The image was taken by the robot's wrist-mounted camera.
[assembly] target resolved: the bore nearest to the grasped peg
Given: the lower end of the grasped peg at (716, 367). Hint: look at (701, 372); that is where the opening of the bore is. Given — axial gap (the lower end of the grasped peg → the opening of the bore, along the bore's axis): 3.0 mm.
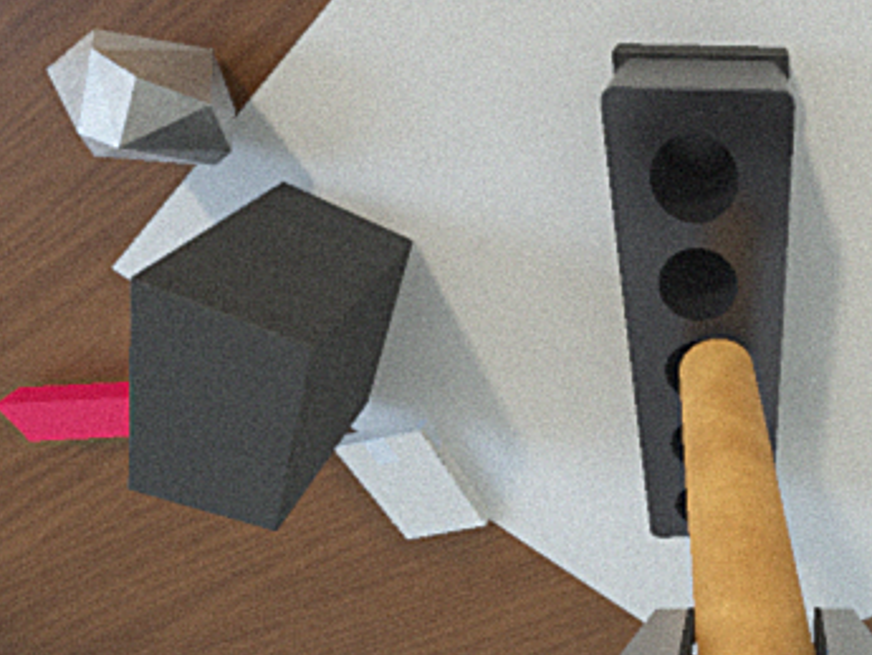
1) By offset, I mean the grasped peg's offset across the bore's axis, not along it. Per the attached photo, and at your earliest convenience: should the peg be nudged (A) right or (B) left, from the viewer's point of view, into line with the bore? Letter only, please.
B
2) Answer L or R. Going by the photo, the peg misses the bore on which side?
R
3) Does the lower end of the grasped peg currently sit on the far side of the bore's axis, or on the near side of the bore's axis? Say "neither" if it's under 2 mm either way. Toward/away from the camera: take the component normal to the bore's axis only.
Near side
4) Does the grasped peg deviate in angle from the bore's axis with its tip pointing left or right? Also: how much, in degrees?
4.6° left
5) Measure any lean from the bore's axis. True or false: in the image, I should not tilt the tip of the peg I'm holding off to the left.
True
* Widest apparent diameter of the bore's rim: 73 px
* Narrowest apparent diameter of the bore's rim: 60 px
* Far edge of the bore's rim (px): (700, 401)
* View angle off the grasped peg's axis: 33.4°
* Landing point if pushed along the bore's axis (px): (716, 362)
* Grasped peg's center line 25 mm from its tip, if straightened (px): (715, 415)
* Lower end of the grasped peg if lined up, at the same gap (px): (701, 377)
